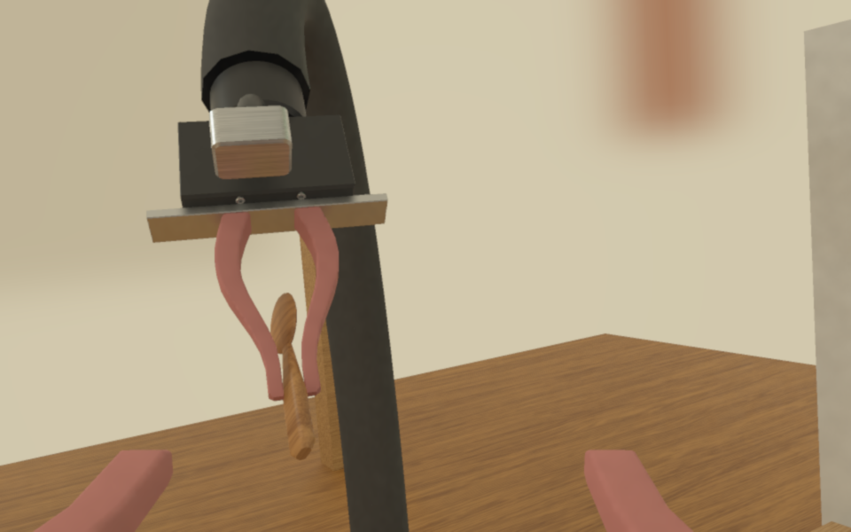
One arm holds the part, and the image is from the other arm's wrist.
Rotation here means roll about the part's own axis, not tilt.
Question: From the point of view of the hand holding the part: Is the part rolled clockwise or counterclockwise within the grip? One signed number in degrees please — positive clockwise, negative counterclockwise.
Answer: -30
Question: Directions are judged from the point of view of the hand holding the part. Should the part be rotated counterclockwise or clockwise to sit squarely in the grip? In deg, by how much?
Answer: clockwise, 30°
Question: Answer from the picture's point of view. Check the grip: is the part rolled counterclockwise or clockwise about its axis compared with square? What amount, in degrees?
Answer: clockwise, 30°
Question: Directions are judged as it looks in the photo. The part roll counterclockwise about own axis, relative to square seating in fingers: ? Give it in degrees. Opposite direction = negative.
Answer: -30
